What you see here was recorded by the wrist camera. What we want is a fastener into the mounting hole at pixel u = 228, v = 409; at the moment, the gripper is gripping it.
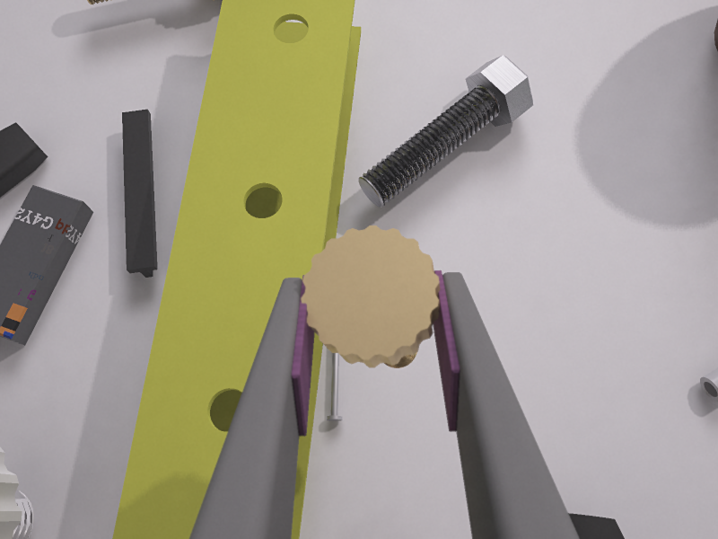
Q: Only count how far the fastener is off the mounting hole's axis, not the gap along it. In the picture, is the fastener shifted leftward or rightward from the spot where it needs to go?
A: It's shifted rightward.
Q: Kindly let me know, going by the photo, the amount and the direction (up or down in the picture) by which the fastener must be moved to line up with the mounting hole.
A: Down, 13.0 mm
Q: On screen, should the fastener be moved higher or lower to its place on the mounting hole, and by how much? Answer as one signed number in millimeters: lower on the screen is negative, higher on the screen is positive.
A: -13.0 mm
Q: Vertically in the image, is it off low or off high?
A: High
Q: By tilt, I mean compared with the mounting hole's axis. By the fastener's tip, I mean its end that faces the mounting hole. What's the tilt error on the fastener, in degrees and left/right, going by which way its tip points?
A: 7.0° right
